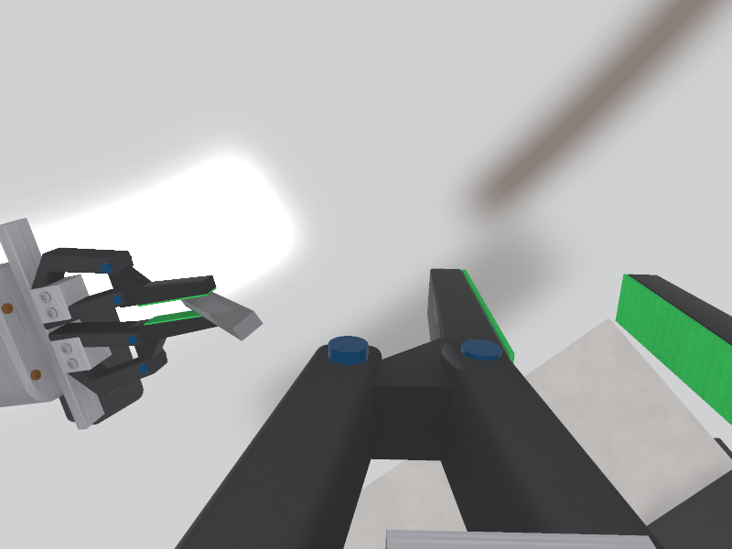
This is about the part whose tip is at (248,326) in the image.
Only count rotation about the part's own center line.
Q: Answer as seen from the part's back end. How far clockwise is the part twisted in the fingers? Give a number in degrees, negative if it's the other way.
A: +19

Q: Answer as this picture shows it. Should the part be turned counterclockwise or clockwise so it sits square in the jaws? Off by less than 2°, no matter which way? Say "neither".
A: Clockwise
